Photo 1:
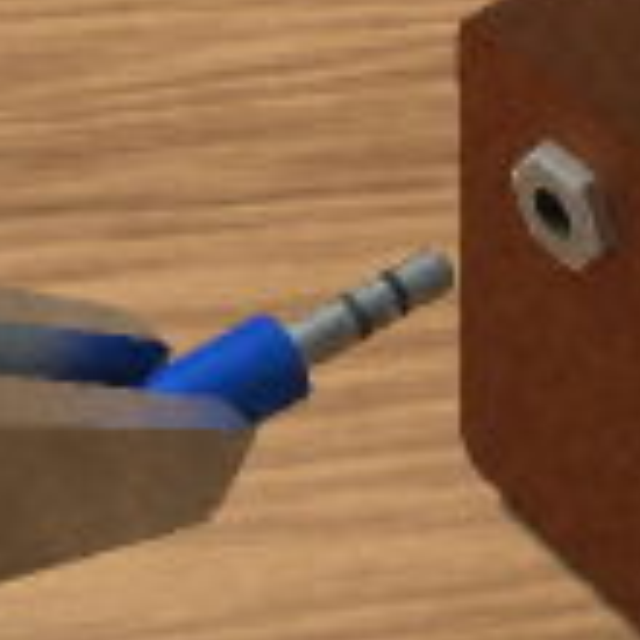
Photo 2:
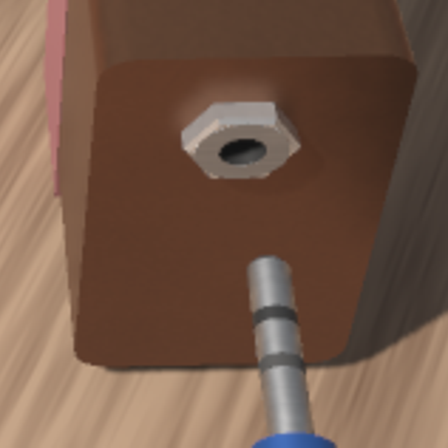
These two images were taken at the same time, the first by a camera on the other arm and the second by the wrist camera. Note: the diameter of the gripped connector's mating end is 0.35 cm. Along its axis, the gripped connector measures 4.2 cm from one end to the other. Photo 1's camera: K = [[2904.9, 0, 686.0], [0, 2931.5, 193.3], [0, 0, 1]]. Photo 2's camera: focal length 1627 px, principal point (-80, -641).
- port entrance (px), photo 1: (552, 213)
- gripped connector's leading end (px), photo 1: (444, 266)
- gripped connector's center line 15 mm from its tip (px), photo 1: (270, 362)
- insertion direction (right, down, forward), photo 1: [0.73, -0.46, 0.51]
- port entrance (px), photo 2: (242, 151)
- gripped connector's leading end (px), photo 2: (267, 263)
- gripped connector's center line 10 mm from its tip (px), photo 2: (285, 395)
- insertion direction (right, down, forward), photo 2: [-0.01, -0.55, 0.83]
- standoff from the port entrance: 10.4 mm
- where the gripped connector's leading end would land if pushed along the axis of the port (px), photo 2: (244, 141)
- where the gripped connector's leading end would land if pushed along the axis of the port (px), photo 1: (553, 199)
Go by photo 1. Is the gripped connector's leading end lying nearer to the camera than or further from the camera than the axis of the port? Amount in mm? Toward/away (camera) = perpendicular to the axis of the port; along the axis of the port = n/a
nearer, 1.2 mm
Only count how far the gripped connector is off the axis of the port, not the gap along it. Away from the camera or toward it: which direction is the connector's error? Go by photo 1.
Toward the camera.
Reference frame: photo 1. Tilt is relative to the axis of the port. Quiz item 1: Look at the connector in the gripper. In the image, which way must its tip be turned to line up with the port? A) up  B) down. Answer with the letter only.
A
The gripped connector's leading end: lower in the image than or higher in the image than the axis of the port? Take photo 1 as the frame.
higher
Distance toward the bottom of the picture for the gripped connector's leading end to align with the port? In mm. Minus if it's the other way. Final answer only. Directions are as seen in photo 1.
0.9
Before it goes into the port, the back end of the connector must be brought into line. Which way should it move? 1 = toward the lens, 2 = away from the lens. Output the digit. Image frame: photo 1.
1
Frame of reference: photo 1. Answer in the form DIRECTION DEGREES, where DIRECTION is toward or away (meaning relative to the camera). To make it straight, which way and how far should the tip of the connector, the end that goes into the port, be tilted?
away 2
